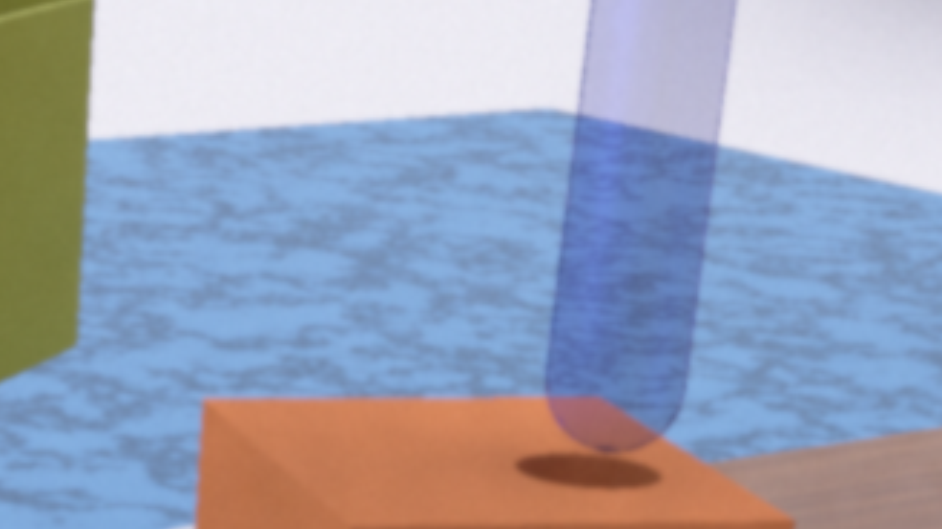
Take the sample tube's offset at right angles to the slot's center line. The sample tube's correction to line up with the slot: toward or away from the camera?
Toward

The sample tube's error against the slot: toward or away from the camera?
Away

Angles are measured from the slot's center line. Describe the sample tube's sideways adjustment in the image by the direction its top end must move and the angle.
Left, 2°

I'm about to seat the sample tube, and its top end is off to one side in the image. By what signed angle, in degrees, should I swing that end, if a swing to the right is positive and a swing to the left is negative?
-2°

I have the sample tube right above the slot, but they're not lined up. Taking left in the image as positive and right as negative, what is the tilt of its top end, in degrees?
-2°

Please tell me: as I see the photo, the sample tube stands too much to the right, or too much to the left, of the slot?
Too much to the right
